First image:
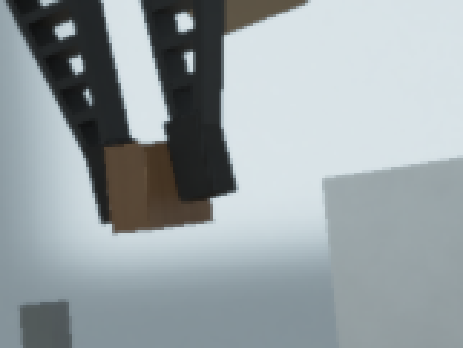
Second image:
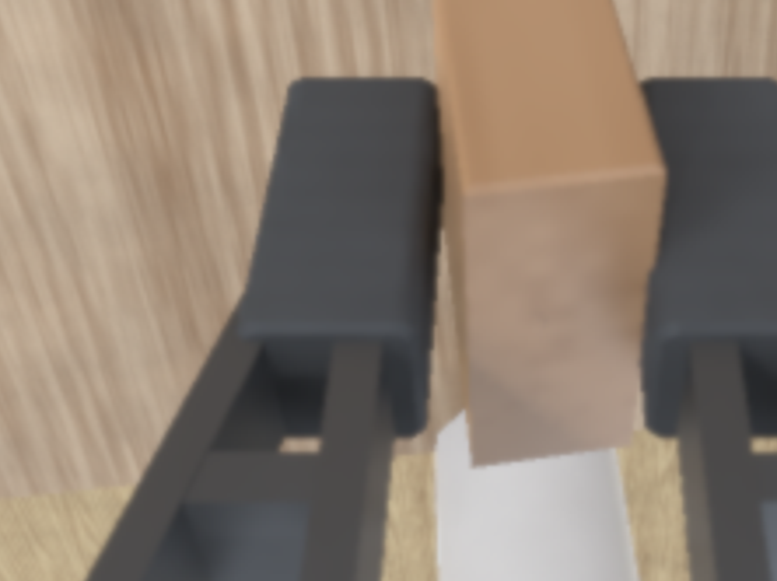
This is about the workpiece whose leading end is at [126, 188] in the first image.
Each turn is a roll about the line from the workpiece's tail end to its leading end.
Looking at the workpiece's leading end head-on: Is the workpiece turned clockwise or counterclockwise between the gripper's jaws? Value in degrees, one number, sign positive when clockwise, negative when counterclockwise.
+9
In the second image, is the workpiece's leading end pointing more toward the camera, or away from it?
Away
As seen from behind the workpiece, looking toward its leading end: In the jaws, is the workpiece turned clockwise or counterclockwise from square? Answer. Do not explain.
Counterclockwise
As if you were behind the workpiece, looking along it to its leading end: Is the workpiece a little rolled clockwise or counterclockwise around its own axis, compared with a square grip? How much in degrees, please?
Counterclockwise, 9°
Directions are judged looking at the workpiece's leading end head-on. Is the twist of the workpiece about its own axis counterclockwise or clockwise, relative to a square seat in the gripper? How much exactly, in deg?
Clockwise, 9°
